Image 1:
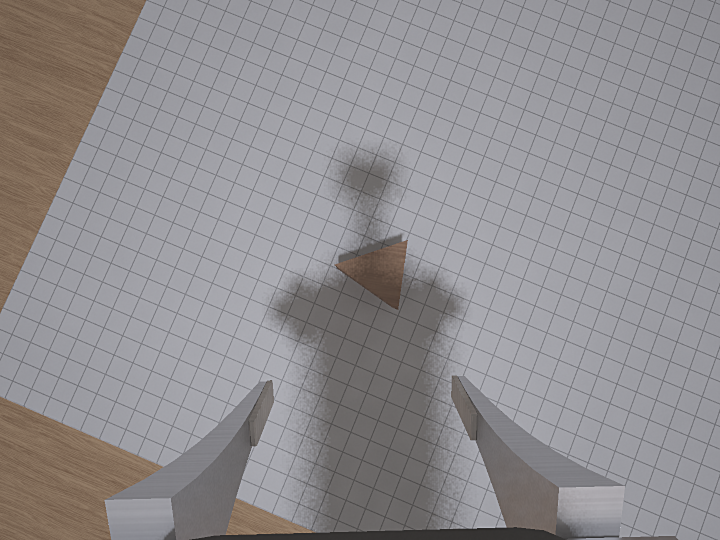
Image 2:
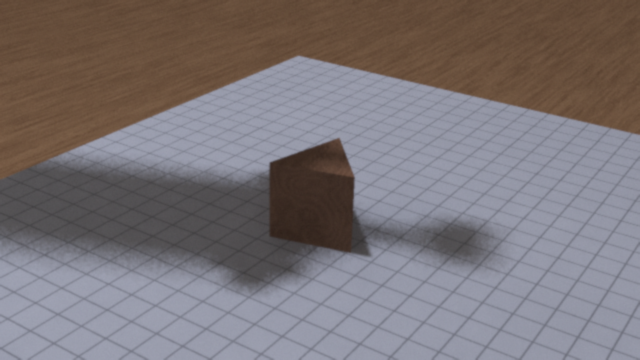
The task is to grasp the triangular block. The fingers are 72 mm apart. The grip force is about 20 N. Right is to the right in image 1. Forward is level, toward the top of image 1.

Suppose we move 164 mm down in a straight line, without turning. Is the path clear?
No.
